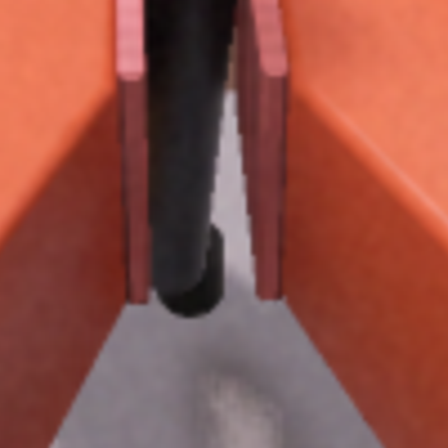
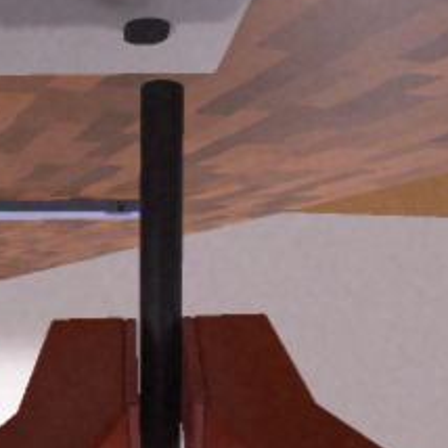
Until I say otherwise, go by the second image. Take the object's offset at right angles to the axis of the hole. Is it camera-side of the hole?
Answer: Yes.

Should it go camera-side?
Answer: No.

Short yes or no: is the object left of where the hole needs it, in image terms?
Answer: No
